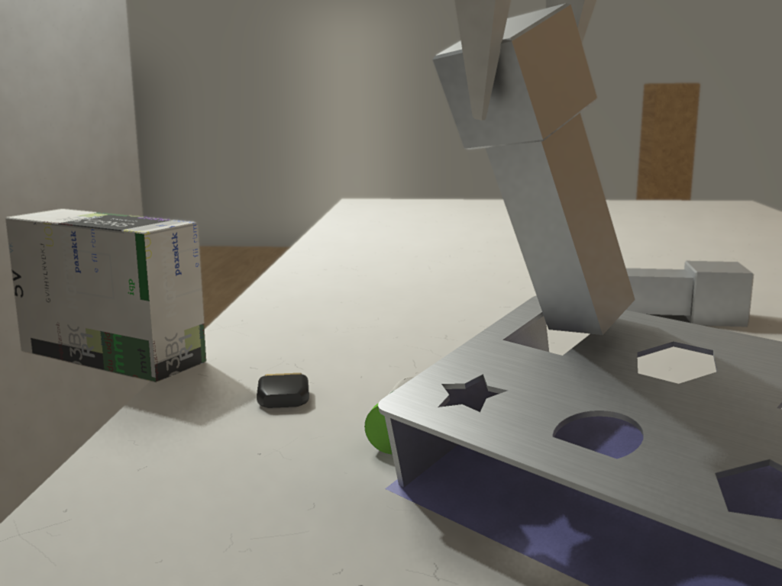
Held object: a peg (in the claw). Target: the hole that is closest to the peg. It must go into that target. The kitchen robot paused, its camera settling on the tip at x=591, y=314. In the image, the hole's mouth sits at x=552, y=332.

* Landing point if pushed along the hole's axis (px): x=592, y=326
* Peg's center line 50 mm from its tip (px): x=556, y=206
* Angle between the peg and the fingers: 23.0°
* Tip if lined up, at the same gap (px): x=550, y=320

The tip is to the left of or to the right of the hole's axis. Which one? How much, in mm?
Right, 16.4 mm

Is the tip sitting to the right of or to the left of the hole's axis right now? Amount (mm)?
Right, 16.4 mm

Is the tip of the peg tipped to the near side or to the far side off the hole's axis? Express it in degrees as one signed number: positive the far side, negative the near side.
+2.5

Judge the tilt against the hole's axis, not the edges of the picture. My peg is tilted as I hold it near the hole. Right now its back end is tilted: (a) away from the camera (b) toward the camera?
b

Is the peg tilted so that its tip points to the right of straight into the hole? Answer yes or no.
yes

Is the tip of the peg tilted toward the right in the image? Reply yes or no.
yes
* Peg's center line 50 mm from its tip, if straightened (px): x=582, y=199
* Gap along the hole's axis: 5.5 mm
